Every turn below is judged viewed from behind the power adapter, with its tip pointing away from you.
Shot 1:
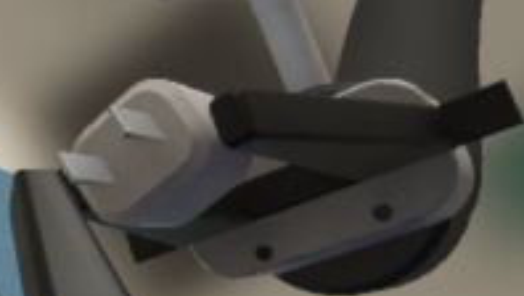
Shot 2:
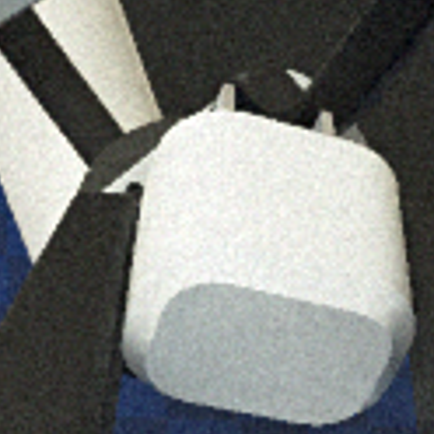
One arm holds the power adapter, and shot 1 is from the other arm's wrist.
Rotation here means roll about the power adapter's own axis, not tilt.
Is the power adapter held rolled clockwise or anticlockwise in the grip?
clockwise
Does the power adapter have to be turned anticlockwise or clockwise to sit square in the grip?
anticlockwise
